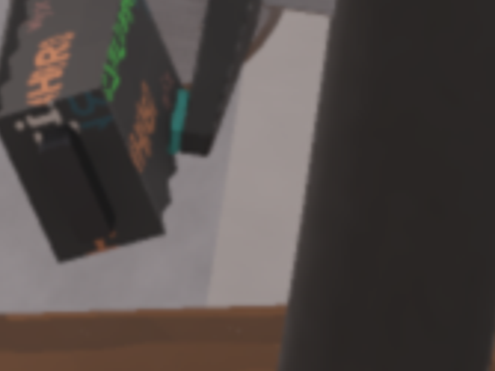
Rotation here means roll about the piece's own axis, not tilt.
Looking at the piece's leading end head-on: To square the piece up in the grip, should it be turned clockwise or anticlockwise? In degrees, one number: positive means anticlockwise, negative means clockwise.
-28
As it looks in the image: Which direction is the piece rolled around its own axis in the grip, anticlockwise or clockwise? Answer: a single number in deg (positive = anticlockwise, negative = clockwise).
28
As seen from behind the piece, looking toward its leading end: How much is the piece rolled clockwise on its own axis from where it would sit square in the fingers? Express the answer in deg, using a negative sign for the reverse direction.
28
